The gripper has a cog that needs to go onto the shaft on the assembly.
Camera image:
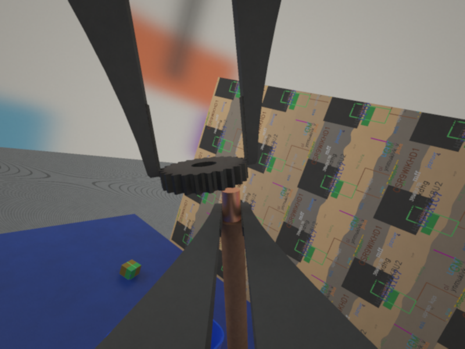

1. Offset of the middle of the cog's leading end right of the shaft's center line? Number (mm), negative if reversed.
-12.3

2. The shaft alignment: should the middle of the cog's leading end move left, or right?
right

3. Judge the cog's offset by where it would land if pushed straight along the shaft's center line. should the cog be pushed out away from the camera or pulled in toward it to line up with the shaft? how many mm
pushed out away from the camera, 19.8 mm

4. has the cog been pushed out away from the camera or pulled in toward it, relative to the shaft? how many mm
pulled in toward the camera, 19.8 mm

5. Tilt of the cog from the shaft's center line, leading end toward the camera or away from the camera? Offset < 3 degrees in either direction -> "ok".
ok

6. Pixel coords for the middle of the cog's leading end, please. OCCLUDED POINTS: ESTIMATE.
(206, 180)

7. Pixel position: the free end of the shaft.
(230, 189)

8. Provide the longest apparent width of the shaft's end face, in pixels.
19 px

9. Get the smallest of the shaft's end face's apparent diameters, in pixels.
6 px

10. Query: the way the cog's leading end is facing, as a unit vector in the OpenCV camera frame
[0.10, 0.97, 0.24]

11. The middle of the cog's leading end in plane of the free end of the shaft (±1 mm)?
no

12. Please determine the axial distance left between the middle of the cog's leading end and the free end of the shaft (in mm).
11.6 mm

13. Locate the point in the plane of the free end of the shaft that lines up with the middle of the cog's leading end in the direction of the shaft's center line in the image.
(207, 203)

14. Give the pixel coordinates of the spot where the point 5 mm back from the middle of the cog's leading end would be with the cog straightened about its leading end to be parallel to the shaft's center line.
(205, 170)

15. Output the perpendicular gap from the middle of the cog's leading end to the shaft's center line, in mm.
23.3 mm
